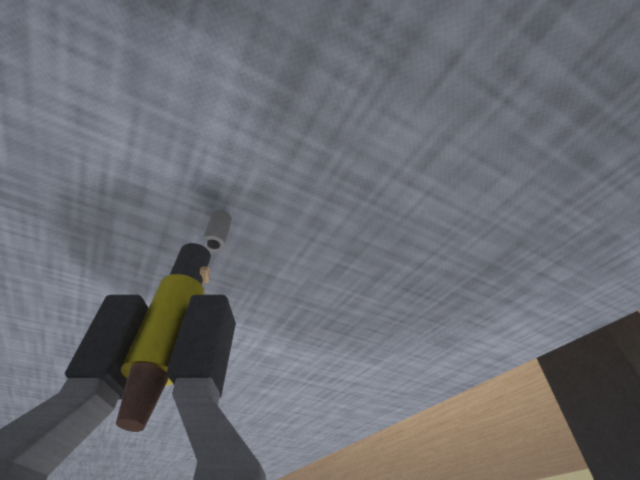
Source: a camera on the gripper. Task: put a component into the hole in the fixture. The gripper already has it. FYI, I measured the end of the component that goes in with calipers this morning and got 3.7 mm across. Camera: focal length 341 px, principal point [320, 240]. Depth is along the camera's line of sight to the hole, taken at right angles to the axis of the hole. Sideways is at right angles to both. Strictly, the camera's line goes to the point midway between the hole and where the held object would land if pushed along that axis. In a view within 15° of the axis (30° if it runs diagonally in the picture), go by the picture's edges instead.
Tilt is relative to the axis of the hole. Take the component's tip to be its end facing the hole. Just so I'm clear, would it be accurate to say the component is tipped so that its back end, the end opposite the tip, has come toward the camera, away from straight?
Yes
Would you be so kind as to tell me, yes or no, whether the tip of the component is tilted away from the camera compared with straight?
Yes
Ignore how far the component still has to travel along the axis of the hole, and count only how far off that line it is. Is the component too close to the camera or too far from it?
Too close
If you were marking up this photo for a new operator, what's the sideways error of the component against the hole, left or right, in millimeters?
Left, 4 mm
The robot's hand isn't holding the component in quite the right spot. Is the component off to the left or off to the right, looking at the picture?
It's off to the left.
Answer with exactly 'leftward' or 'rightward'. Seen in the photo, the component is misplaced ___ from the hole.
leftward
